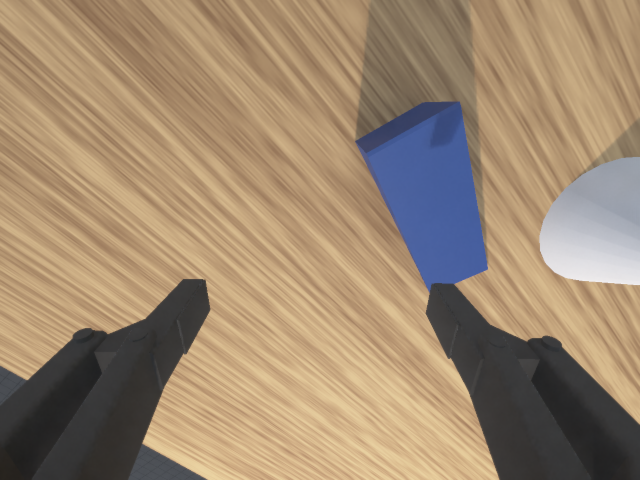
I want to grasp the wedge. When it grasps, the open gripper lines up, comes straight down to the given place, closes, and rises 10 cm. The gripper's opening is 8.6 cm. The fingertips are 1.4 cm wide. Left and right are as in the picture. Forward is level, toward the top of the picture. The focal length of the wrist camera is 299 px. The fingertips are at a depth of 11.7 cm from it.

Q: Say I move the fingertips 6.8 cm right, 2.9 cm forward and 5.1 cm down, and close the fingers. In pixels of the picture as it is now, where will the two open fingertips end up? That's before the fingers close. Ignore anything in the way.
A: [368, 188] and [538, 191]

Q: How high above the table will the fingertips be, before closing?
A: 3.1 cm

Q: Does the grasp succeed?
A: No
